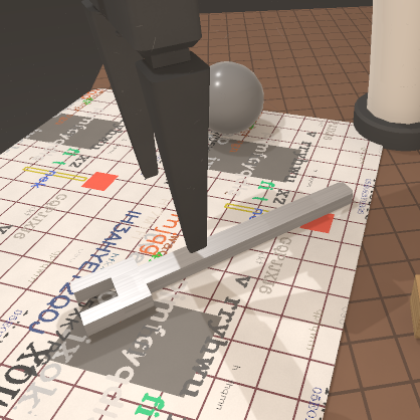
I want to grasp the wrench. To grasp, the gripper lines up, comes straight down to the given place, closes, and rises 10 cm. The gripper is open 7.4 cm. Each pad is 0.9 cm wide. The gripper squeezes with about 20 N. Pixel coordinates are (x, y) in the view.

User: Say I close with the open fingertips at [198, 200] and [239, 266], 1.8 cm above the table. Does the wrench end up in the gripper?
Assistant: No.
